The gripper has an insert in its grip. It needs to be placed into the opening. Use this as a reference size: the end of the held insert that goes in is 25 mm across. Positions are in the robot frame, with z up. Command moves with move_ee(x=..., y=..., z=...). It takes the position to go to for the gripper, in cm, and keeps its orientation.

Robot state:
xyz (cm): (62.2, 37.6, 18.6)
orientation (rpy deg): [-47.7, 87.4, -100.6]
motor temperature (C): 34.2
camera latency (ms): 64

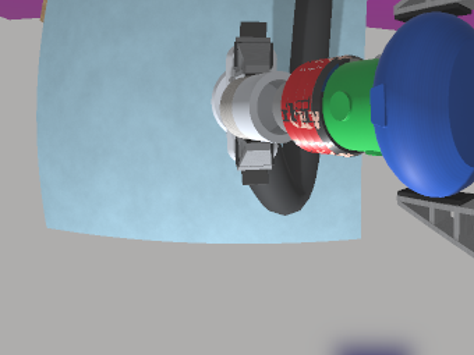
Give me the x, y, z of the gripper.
(62.2, 37.6, 18.6)

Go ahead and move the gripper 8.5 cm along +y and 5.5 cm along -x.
move_ee(x=56.7, y=46.1, z=18.6)

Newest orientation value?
[-47.7, 87.4, -100.6]
